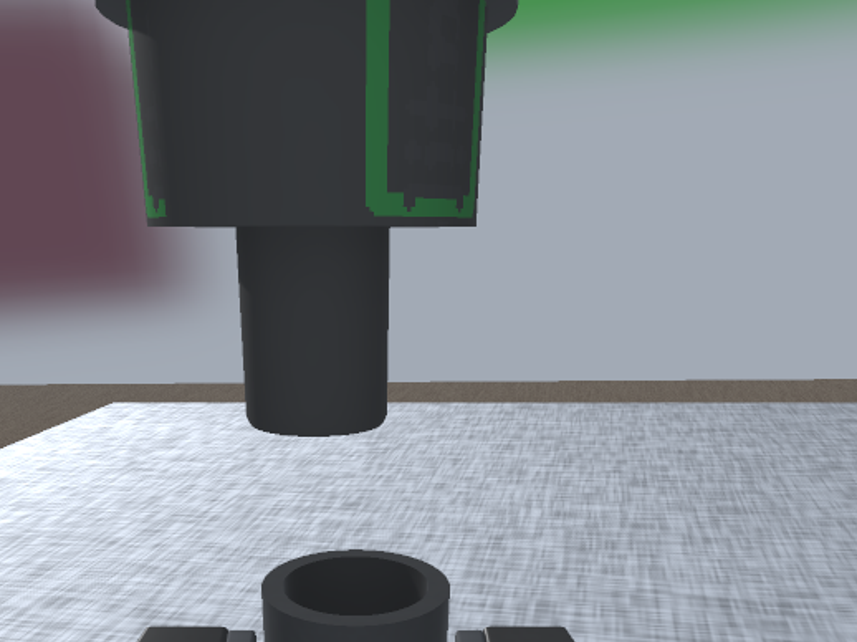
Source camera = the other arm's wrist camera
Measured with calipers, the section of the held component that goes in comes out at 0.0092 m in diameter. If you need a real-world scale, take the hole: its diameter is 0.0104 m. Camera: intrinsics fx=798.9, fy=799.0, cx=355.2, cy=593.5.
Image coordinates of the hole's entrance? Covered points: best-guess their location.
(355, 583)

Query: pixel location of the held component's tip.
(316, 421)

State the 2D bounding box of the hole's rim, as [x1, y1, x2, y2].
[282, 556, 428, 615]

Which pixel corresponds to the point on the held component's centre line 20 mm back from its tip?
(309, 59)

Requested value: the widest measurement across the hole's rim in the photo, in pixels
146 px

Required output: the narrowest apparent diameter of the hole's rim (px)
59 px

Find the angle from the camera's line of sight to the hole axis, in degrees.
66°

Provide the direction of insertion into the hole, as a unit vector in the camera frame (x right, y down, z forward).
[0.00, 0.91, 0.41]

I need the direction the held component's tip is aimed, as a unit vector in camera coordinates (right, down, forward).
[0.00, 0.91, 0.41]

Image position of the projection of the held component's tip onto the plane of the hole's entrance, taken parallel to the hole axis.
(320, 581)

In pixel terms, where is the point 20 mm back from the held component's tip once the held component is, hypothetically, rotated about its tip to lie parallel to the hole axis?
(309, 59)

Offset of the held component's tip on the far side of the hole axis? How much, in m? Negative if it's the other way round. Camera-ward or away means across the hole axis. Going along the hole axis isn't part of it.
0.0004
